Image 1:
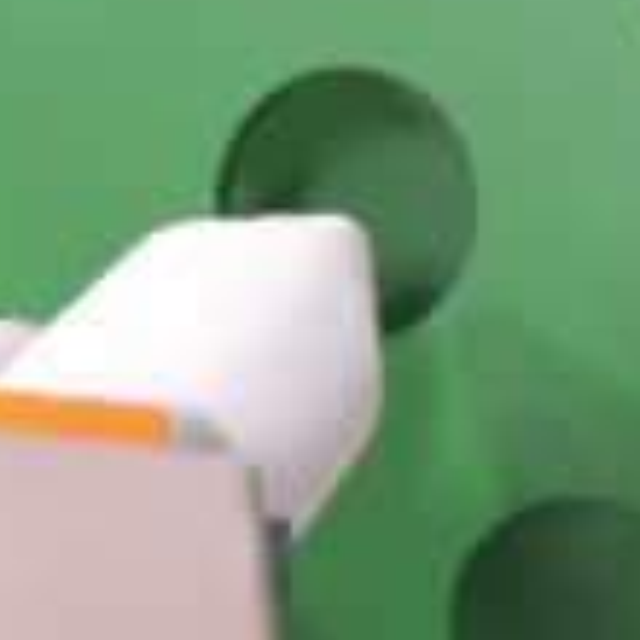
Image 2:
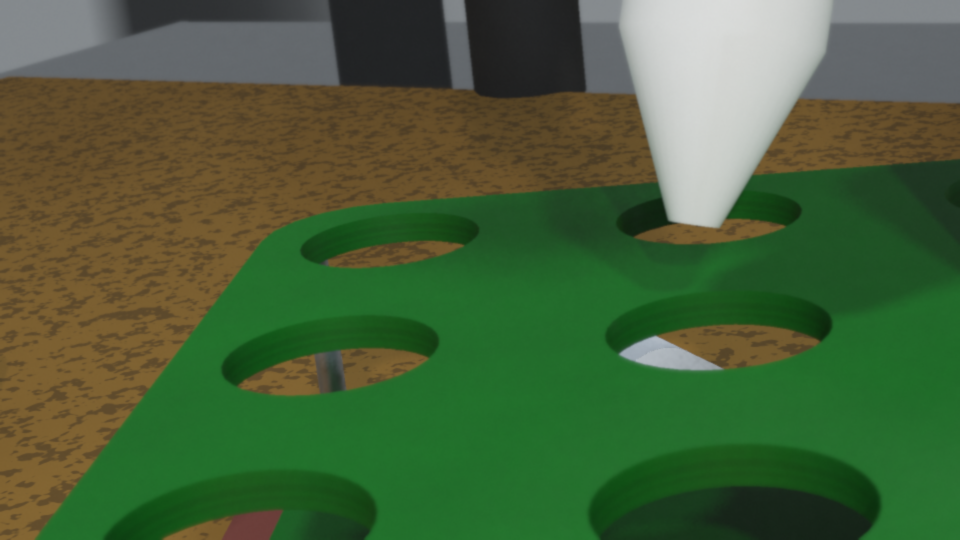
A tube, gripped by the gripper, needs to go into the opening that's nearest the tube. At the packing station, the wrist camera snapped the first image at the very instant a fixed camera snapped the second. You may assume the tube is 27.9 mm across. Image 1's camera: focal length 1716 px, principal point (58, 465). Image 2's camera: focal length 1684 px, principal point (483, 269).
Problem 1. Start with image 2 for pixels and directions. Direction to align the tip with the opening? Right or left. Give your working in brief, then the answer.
Tip at (694, 224), opening at (717, 327)
Gap along the axis ≈ 13.4 mm
Pushed straight in, it lands at (700, 316)
Its miss has a component of 16.1 px left
Scale that way ≈ 7.38 px/mm
Offset = 16.1 / 7.38 = 2.2 mm
Final answer: right

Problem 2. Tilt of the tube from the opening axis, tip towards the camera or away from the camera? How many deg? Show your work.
If it were straight, the tube would be seen about 73° from end-on
It's seen about 89° from end-on
Its back end leans 89 - 73 = 16° away from the camera, so its tip points towards the camera
Final answer: 16° towards

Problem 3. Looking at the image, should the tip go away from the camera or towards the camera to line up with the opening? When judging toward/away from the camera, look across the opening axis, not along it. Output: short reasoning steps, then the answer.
Image 2: tip at (694, 224), opening at (717, 327)
Image 1: tip at (338, 247), opening at (341, 208)
Let g be the gap along the axis, d the offset away from image 2's camera, and s the offset to the right in image 2
s ≈ -2.2 mm
In image 2 it looks 14.2 mm out along the axis: 0.94 g + 0.35 d = 14.2
In image 1 it looks 3.8 mm across the axis (down is positive): 0.94 d + 0.35 s = 3.8
Solving: g = 13.3 mm, d = 4.9 mm
Final answer: towards

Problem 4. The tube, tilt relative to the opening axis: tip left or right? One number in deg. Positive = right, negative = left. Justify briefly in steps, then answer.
Tip at (694, 224)
20 mm back along its center line: (715, 77)
If it were straight, that would be at (683, 79)
The difference has a component of 32.4 px right
At about 7.55 px/mm, that's 32.4 / 7.55 = 4.3 mm
Its back end leans asin(4.3 / 20) = 12° that way, so its tip points left
Final answer: -12
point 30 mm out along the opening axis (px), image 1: (233, 230)
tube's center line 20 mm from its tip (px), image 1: (260, 335)
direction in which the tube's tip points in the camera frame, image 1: [0.48, -0.51, 0.71]
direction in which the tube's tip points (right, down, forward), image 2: [-0.14, 0.99, 0.07]
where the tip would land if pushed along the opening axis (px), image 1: (379, 236)
